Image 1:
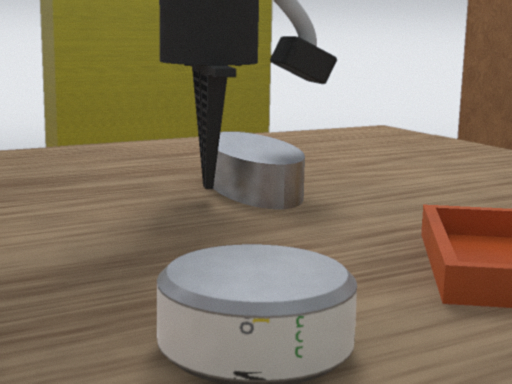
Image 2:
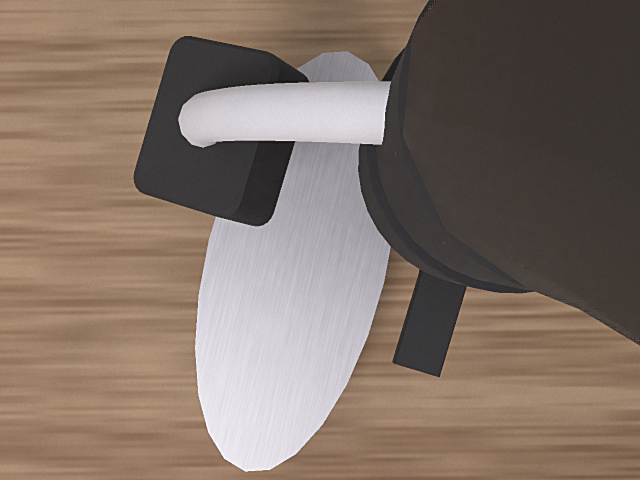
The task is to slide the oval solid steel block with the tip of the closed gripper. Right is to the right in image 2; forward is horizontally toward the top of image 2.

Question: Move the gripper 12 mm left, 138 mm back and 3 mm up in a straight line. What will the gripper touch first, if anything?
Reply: Nothing
